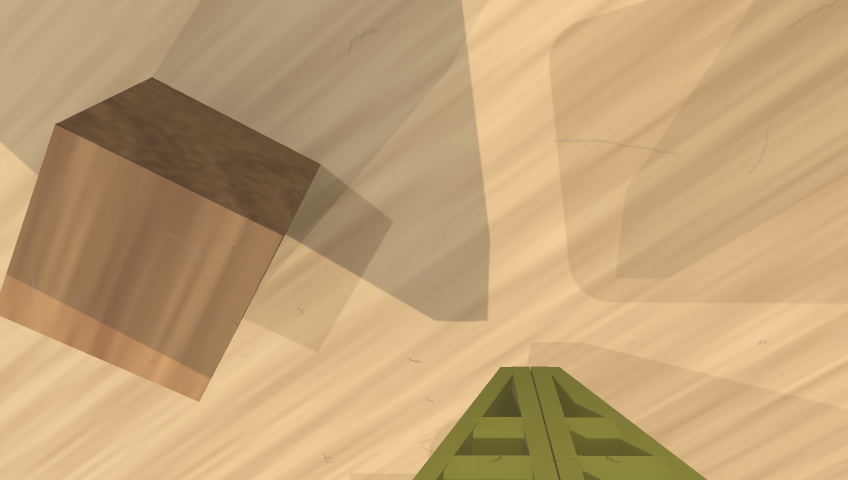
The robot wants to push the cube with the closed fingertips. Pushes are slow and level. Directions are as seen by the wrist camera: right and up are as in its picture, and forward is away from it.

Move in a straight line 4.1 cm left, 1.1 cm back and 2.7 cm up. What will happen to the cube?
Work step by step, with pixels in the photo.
The push goes from (527, 408) to (197, 204).
In the photo, it goes mostly left.
The center of mass is at (174, 230). Projected to the push's height, it's at (168, 237).
The push's line passes above the center of mass.
Pushing left, above the center of mass, turns it counterclockwise.
Answer: It slides, and turns counterclockwise by about 30° (seen from above).

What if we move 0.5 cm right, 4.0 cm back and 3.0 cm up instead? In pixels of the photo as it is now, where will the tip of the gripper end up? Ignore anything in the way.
(672, 140)
